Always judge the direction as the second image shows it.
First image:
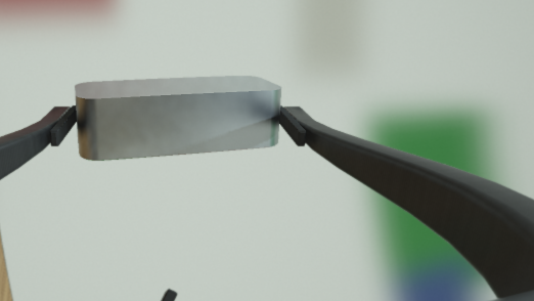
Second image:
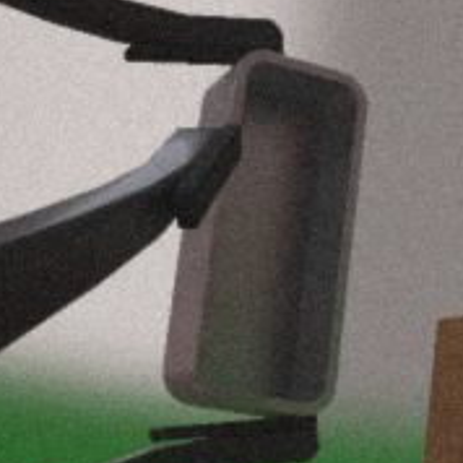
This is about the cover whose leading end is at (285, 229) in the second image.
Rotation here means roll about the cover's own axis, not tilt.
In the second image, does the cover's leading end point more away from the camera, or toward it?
Toward
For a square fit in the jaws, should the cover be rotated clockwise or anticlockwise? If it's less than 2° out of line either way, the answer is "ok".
Anticlockwise
